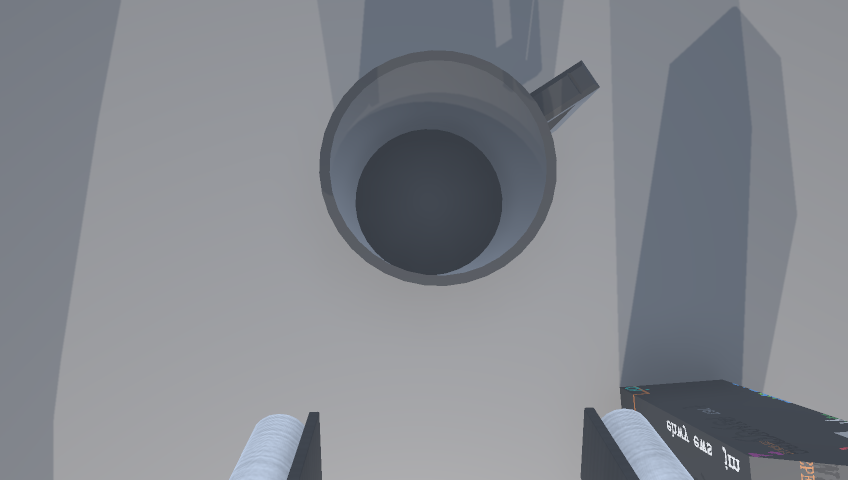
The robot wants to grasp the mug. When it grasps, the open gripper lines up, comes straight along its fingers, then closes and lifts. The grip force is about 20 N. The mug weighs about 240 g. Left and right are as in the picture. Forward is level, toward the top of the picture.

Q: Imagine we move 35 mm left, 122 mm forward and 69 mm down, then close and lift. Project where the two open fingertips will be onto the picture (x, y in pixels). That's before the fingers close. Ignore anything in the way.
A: (255, 53) and (427, 53)

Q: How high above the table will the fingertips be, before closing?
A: 83 mm

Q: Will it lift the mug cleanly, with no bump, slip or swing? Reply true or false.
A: false
